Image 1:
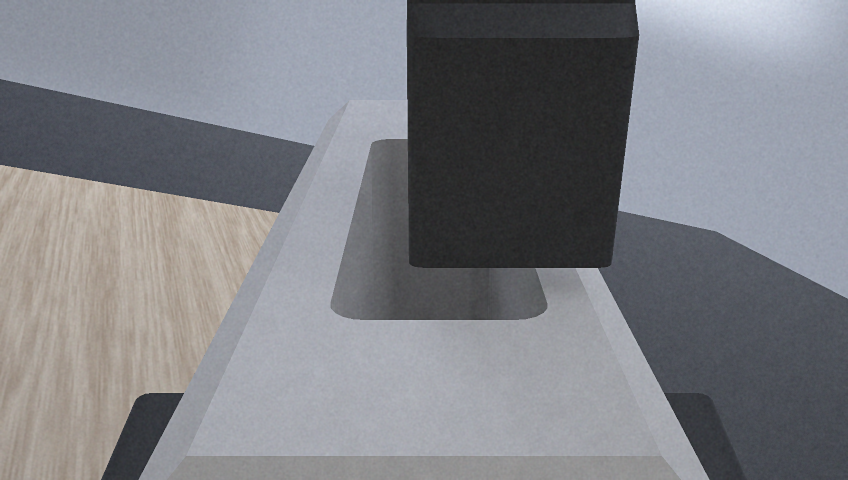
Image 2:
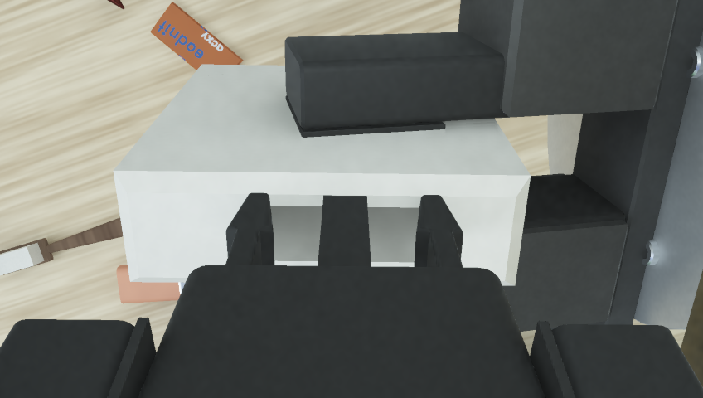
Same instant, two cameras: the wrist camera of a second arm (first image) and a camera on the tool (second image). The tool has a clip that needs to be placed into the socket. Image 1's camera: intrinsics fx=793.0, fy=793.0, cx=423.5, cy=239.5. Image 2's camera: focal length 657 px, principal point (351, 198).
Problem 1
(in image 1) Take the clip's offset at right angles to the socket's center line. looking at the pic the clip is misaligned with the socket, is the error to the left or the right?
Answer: to the right

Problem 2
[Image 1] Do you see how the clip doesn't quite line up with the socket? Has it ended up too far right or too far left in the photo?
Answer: It's ended up too far right.
